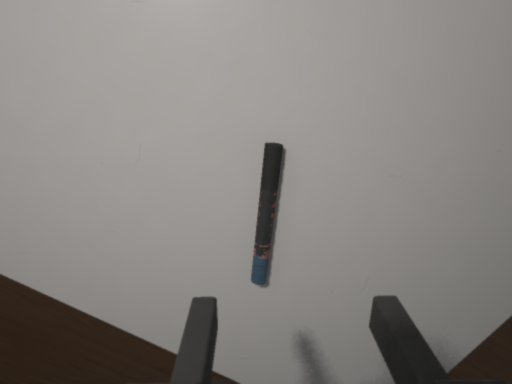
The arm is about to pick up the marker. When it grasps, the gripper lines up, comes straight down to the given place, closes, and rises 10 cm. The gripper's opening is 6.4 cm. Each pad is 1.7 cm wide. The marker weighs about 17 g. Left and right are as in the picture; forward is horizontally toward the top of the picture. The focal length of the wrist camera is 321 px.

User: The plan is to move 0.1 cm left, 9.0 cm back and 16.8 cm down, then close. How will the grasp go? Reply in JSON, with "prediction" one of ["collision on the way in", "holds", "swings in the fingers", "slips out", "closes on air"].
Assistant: {"prediction": "holds"}

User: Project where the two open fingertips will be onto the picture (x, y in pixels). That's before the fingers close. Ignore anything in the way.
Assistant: (237, 268) and (300, 268)

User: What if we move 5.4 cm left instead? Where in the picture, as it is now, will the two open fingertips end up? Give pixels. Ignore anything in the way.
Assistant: (86, 313) and (240, 312)

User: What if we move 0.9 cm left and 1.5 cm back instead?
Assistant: (198, 340) and (345, 339)
